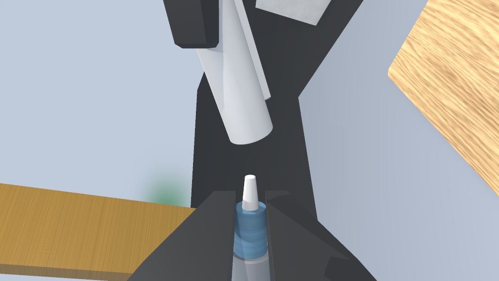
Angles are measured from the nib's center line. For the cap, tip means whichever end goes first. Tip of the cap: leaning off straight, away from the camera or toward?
Away
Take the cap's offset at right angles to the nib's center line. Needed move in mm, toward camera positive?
6.3 mm
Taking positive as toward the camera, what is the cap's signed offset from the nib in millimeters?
-6.3 mm
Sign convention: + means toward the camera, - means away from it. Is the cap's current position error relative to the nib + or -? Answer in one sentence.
The error is -.
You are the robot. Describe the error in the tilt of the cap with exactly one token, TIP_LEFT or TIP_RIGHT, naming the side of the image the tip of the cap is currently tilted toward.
TIP_RIGHT
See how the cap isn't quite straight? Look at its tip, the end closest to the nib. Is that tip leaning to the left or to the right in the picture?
Right
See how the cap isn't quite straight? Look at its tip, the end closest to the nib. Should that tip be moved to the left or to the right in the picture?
Left
